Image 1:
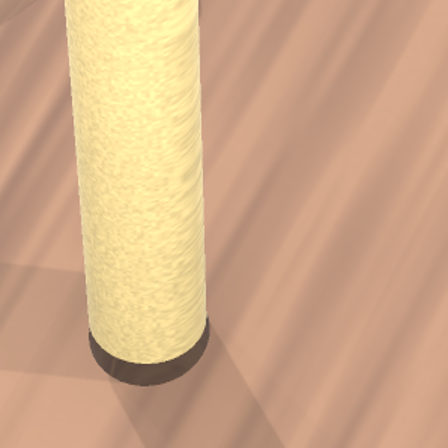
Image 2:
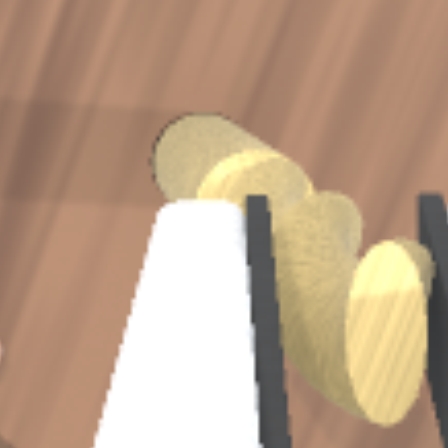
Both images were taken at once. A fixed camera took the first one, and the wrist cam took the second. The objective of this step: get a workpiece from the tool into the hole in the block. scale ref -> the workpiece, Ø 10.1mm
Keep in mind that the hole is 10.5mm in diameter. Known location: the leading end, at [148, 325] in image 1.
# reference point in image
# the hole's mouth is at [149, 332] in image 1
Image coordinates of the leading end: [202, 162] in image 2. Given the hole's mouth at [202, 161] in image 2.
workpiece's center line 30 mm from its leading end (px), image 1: [135, 82]
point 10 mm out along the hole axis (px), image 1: [134, 274]
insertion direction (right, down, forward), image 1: [0.06, 0.47, 0.88]
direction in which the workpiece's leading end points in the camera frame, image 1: [-0.03, 0.63, 0.78]
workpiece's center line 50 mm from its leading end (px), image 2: [263, 219]
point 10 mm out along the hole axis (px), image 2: [204, 189]
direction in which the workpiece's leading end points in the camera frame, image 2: [-0.08, -0.12, 0.99]
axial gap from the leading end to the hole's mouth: 0.001 m
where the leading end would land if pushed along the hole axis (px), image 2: [202, 159]
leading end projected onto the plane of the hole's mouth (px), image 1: [149, 330]
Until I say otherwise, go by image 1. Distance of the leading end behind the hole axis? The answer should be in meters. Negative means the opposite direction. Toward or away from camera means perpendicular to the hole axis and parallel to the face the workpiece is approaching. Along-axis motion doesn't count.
0.000
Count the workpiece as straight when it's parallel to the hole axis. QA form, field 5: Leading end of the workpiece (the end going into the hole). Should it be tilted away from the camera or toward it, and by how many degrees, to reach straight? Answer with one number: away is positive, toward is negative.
9°
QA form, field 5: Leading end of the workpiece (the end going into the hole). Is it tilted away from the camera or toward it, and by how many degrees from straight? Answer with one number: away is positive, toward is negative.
-9°
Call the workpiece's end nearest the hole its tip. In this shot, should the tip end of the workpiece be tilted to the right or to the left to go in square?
It should be tilted to the right.
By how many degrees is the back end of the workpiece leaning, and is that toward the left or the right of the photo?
8°, toward the right.
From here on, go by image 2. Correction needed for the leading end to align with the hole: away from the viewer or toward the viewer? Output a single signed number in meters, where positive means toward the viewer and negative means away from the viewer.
0.000
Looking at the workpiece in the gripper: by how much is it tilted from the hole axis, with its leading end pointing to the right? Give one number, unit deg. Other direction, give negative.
-5
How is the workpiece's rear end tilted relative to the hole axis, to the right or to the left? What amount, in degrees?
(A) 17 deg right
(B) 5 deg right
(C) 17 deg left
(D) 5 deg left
B
